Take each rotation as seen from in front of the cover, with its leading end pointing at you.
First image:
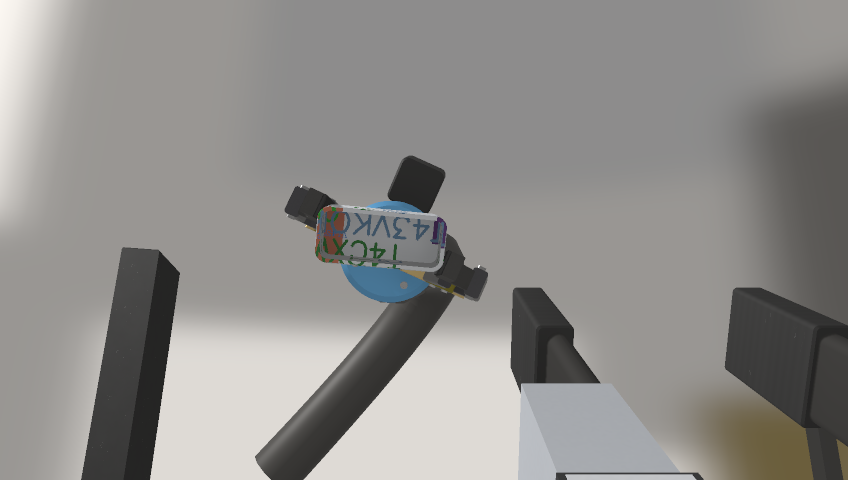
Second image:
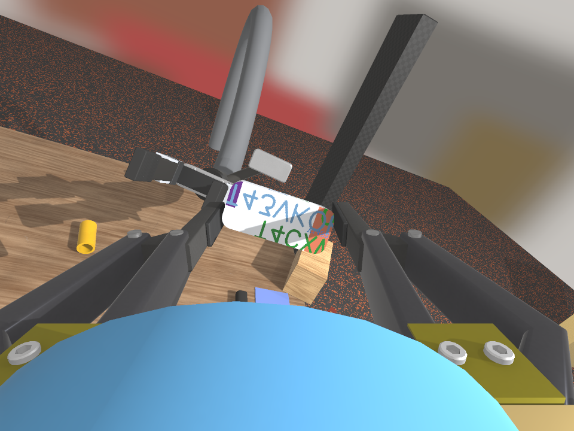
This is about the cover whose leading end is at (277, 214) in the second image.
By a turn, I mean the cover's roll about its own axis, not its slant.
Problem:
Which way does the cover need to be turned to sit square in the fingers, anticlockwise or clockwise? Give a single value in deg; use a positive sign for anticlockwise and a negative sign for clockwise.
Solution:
-19

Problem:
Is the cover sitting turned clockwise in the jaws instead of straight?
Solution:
No
